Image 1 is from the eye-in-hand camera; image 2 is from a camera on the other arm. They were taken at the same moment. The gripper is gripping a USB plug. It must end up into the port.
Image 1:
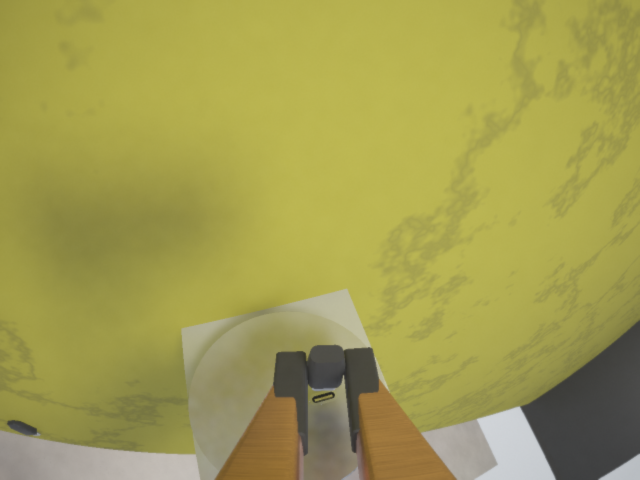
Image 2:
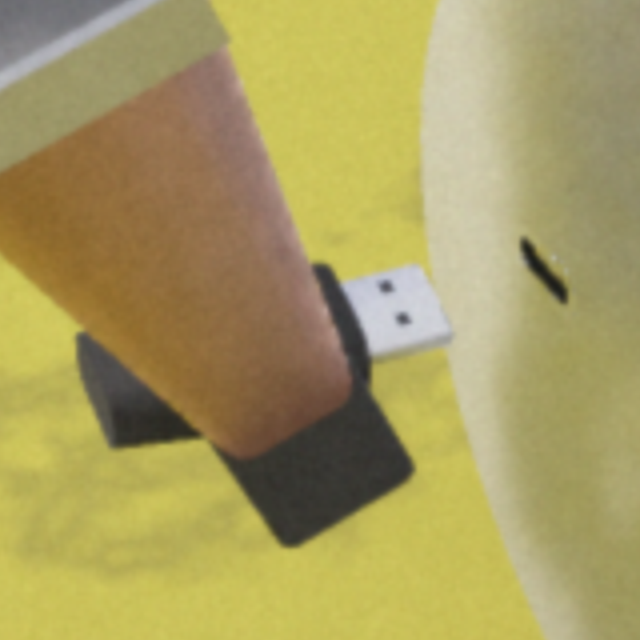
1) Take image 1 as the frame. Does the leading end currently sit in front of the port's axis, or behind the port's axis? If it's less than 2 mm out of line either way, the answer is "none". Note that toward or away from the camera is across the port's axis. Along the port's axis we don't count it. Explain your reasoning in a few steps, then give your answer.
Image 1: leading end at x=323, y=387, port at x=323, y=397
Image 2: leading end at x=435, y=304, port at x=544, y=270
Let g be the gap along the axis, d the offset away from image 1's camera, and s the offset to the right in image 1
s ≈ 0.4 mm
In image 1 it looks 3.4 mm out along the axis: 0.31 g + 0.95 d = 3.4
In image 2 it looks 8.7 mm out along the axis: 0.94 g + 0.26 d + 0.24 s = 8.7
Solving: g = 9.0 mm, d = 0.7 mm
Final answer: none
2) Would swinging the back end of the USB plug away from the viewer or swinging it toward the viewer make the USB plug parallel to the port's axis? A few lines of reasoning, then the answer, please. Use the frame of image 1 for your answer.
Leading end at x=323, y=387
20 mm back along its center line: x=326, y=363
If it were straight, that would be at x=322, y=365
The difference has a component of 1.8 px away from the viewer
At about 3.02 px/mm, that's 1.8 / 3.02 = 0.6 mm
Its back end leans asin(0.6 / 20) = 2° that way, so its leading end points toward the viewer
Final answer: toward
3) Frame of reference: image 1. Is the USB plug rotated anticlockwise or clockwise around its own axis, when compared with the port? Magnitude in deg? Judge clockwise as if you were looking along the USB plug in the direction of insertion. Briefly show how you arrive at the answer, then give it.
Across its leading end, its midline runs from x=311, y=387 to x=335, y=387
Matched to the port, that would run from x=312, y=390 to x=335, y=384
So it's rolled about 14° clockwise
Final answer: 14 degrees clockwise
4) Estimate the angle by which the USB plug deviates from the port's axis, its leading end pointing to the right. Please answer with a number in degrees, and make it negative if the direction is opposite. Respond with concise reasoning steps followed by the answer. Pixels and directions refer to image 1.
Leading end at x=323, y=387
20 mm back along its center line: x=326, y=363
If it were straight, that would be at x=322, y=365
The difference has a component of 4.1 px to the right
At about 3.35 px/mm, that's 4.1 / 3.35 = 1.2 mm
Its back end leans asin(1.2 / 20) = 3° that way, so its leading end points to the left
Final answer: -3
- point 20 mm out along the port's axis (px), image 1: x=322, y=378
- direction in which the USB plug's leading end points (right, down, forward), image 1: [-0.03, 0.71, 0.71]
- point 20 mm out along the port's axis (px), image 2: x=303, y=338
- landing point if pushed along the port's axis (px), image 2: x=541, y=273
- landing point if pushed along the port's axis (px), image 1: x=324, y=395
